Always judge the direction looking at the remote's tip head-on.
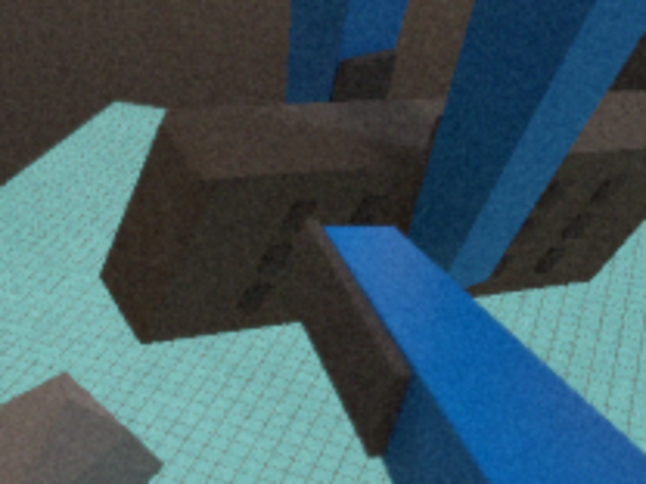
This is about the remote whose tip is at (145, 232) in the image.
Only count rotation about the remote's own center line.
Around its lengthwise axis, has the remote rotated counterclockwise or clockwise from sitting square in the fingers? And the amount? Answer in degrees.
Clockwise, 10 deg

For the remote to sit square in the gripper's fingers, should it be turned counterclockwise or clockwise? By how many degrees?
Counterclockwise, 10 deg
